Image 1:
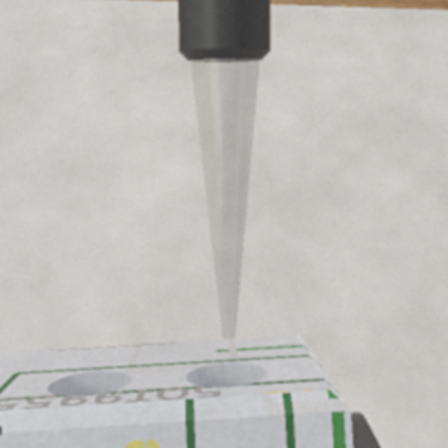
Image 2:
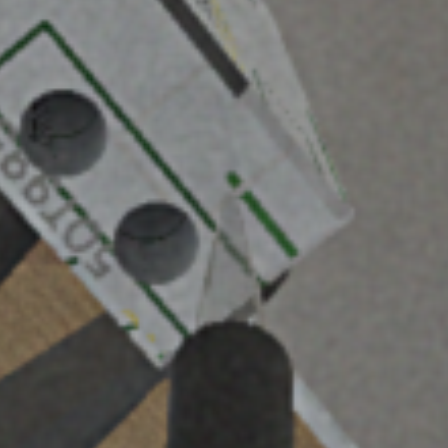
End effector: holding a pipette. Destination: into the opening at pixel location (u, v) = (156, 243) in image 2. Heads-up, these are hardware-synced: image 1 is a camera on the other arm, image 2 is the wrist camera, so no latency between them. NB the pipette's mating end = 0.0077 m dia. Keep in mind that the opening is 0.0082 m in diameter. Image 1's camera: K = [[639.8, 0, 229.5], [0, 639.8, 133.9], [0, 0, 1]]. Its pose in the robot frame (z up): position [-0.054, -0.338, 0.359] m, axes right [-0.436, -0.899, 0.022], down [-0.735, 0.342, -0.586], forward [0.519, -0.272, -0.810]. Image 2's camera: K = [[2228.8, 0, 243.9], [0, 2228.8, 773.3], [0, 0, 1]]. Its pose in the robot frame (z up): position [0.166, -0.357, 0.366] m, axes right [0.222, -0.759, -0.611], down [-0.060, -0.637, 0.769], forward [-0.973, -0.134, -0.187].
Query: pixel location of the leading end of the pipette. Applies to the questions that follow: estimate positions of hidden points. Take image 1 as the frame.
[228, 336]
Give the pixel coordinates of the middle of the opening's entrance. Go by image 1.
[226, 374]
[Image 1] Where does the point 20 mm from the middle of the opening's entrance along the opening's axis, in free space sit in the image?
[217, 175]
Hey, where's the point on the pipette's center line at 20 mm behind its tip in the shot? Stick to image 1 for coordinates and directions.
[226, 161]
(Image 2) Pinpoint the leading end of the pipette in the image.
[230, 200]
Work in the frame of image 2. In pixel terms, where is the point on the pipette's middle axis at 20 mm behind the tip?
[230, 304]
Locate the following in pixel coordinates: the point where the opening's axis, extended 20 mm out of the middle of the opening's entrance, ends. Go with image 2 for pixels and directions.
[172, 324]
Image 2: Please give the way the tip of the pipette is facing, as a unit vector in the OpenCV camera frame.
[-0.01, -0.64, 0.76]
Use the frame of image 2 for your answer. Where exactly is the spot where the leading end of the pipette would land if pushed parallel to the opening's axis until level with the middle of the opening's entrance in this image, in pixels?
[228, 194]
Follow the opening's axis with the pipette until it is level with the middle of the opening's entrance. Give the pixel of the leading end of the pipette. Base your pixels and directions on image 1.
[229, 353]
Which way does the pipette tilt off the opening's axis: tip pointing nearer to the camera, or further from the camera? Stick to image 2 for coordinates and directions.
nearer
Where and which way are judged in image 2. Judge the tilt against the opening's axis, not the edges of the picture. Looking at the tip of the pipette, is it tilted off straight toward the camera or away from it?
Toward
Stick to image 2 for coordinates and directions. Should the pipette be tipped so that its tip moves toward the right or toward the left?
Its tip should move toward the left.
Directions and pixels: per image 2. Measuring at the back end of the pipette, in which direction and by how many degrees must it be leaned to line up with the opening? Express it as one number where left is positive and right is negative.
-7°
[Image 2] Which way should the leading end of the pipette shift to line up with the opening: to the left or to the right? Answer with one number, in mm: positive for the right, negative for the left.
-7.7
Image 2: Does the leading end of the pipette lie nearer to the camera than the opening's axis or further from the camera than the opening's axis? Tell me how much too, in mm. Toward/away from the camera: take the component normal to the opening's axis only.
nearer, 3.0 mm
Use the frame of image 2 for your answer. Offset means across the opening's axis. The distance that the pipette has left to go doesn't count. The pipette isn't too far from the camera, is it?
No, it isn't.
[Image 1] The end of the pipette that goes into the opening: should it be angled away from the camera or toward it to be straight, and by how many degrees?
Toward the camera, 8°
